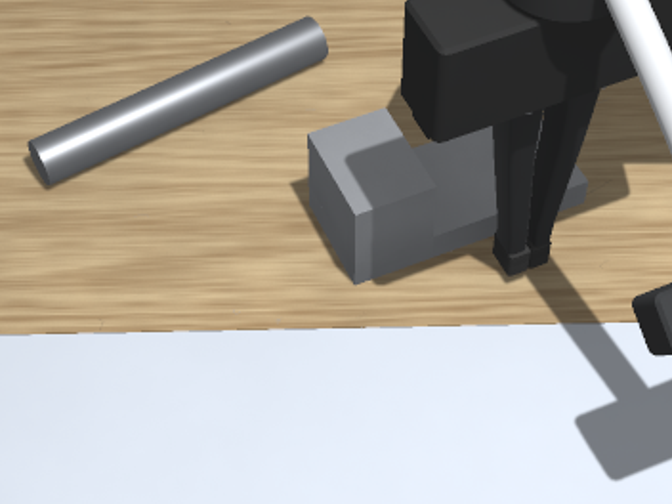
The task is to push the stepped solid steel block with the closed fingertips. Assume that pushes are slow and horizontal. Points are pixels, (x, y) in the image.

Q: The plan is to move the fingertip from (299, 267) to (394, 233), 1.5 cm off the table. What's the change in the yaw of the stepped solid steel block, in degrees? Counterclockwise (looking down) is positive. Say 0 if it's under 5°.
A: 11

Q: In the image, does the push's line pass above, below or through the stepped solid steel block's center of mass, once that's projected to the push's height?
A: Below it

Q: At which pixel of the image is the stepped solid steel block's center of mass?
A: (415, 190)

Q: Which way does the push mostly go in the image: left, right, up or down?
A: right
